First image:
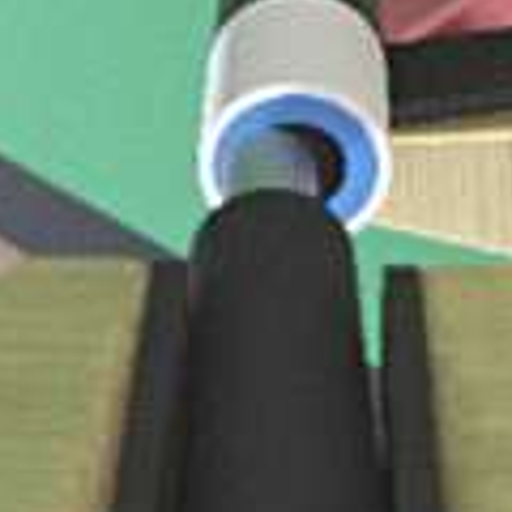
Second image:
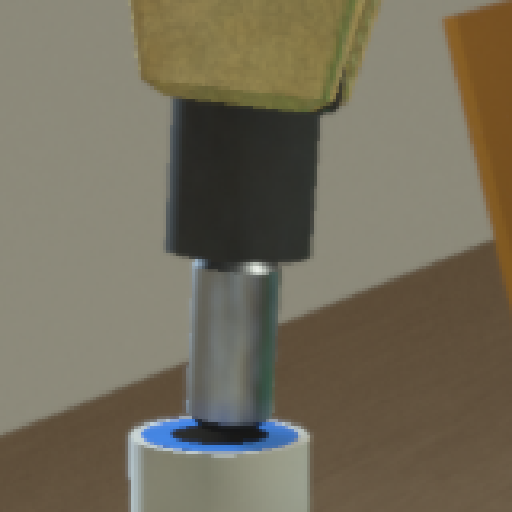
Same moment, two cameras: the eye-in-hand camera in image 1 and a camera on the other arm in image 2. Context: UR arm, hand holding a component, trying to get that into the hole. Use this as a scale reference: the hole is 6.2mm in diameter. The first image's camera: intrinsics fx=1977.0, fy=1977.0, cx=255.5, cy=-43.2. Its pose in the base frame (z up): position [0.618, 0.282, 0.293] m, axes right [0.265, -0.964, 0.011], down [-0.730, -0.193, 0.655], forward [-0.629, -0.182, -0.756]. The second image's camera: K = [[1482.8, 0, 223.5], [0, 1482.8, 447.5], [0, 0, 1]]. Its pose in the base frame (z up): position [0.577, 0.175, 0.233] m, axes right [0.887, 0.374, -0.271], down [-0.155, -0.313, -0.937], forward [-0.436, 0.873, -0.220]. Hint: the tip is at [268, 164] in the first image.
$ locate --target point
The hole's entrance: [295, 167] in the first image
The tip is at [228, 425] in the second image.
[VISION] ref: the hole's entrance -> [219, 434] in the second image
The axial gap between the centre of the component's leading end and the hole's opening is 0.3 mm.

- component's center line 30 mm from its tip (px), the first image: [280, 482]
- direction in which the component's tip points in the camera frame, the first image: [-0.01, -0.37, 0.93]
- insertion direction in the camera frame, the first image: [0.03, -0.42, 0.91]
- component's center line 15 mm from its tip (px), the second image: [241, 187]
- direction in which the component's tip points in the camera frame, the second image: [-0.05, 0.96, 0.27]
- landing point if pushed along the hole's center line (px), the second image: [228, 429]
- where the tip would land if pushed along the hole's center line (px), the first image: [268, 162]
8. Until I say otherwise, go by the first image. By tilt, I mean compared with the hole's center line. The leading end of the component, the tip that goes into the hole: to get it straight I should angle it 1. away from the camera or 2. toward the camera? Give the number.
2
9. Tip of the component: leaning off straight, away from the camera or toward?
Away
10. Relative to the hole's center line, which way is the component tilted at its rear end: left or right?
right
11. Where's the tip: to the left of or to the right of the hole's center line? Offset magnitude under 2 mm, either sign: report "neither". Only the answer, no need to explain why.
neither
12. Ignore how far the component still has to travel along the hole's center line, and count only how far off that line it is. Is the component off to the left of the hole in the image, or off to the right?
It's off to the left.
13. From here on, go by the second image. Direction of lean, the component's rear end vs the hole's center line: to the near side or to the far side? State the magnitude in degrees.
near side, 2.8 deg
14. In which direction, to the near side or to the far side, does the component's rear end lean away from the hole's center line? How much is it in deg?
near side, 2.8 deg
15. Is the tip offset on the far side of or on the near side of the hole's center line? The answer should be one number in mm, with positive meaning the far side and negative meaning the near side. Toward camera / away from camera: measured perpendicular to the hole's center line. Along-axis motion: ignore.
2
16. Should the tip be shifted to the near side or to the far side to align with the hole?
near side
